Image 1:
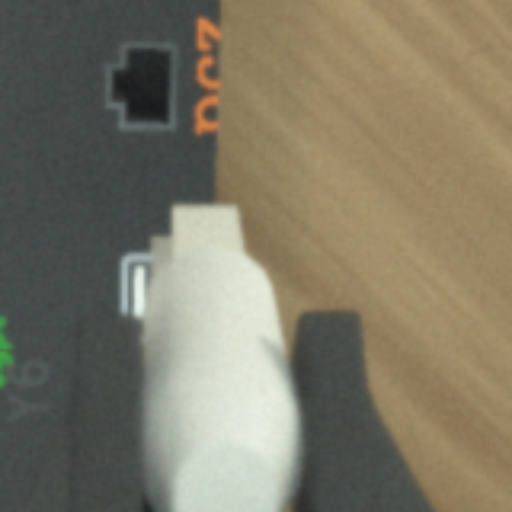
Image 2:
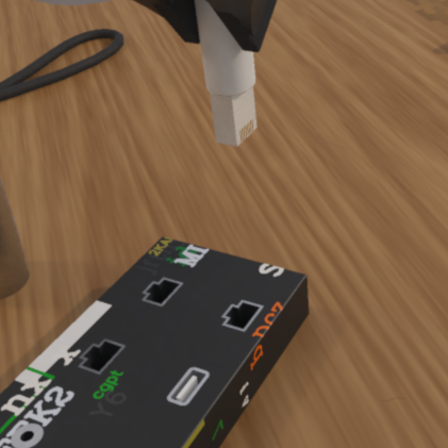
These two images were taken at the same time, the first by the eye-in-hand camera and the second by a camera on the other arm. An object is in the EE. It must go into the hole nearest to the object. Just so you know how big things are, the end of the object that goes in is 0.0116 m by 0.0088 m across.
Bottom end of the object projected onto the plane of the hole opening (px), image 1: [189, 93]
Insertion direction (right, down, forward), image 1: [-0.07, -0.18, 0.98]
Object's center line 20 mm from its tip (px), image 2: [229, 68]
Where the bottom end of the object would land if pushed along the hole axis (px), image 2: [258, 322]
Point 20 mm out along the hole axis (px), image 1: [147, 119]
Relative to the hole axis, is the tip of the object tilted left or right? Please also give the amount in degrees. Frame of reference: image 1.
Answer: 0 deg
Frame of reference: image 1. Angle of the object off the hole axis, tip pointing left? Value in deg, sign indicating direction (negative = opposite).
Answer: 0
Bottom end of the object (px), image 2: [237, 135]
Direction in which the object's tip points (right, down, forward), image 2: [0.03, 0.80, 0.60]
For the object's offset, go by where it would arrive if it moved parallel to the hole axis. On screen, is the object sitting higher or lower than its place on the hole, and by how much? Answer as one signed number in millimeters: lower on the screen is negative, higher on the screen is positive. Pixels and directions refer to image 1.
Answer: -1 mm
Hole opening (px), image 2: [243, 315]
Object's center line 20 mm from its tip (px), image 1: [211, 336]
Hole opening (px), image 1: [148, 86]
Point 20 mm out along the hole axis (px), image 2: [237, 270]
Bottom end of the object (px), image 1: [204, 258]
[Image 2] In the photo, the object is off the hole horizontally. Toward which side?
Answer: The right side
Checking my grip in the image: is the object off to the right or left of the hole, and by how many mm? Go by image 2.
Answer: Right, 5 mm
